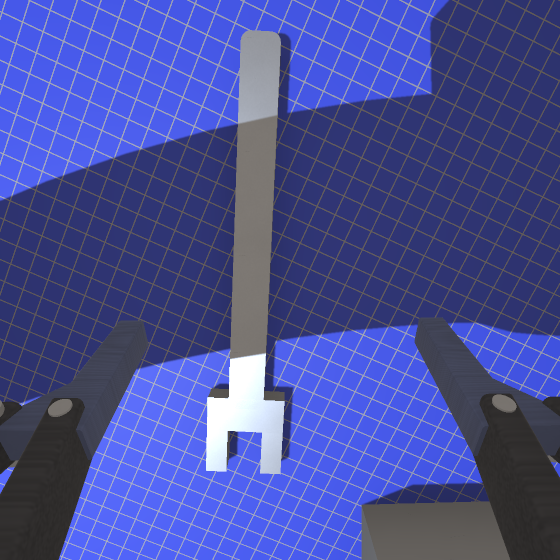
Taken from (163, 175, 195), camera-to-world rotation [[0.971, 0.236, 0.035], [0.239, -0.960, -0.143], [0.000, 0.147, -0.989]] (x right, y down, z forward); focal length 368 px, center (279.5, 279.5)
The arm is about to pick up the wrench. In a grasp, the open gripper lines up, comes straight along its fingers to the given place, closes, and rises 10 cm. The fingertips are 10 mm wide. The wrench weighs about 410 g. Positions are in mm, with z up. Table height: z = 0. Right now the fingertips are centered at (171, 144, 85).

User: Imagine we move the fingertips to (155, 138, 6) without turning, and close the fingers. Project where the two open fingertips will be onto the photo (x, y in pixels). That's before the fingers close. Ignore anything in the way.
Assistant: (167, 293) and (328, 291)

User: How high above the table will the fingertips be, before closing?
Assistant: 6 mm

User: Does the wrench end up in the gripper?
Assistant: Yes.

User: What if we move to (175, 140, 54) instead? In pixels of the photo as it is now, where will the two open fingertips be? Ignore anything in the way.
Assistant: (182, 320) and (394, 318)

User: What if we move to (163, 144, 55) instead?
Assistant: (154, 306) and (369, 304)

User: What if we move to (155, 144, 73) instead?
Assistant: (111, 312) and (357, 309)

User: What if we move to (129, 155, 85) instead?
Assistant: (16, 265) and (294, 262)

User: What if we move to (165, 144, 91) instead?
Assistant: (119, 335) and (405, 332)

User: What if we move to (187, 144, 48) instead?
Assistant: (215, 316) and (419, 313)

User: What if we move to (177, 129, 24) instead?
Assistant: (198, 328) and (372, 326)

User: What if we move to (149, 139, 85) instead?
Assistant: (73, 331) and (344, 328)
